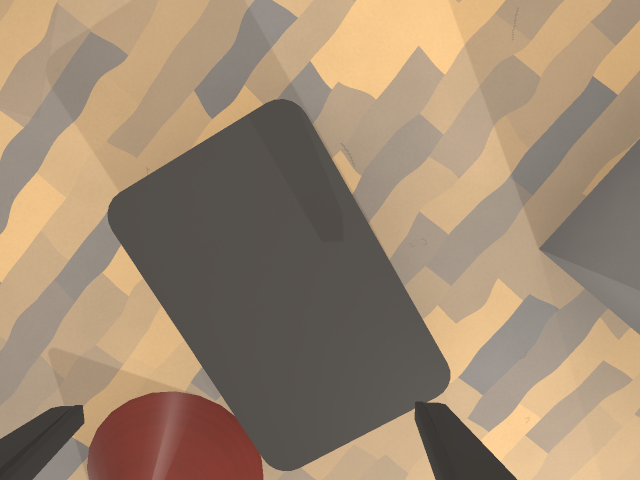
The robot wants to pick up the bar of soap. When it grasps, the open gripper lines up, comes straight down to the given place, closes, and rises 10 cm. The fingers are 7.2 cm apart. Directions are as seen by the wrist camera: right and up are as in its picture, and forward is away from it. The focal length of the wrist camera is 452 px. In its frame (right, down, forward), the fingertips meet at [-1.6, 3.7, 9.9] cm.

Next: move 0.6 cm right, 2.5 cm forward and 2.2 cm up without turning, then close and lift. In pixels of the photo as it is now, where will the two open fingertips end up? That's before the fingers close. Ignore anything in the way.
[155, 298] and [418, 295]

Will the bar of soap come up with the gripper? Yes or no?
Yes

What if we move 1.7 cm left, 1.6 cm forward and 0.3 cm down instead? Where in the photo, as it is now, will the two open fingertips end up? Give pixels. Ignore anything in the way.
[51, 403] and [335, 400]

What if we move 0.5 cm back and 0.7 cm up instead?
[71, 389] and [419, 386]
